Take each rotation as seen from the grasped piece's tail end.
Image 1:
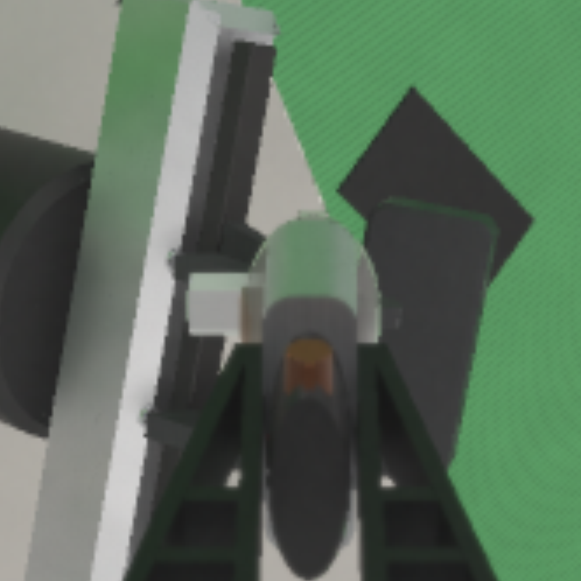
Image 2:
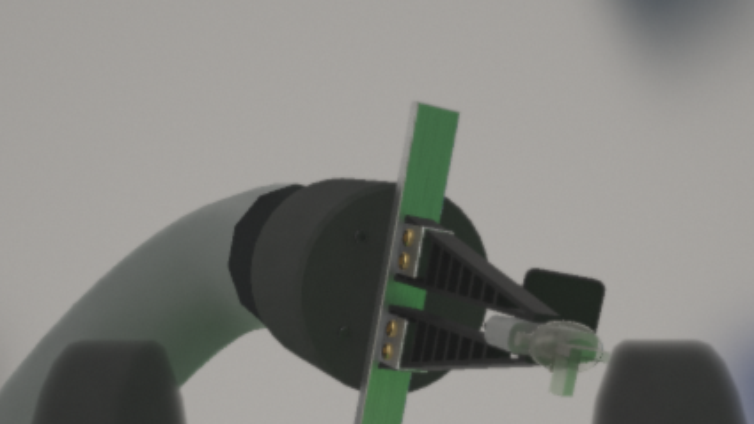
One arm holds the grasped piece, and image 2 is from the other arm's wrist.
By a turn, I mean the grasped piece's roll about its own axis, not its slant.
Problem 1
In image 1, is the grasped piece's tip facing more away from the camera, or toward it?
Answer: away
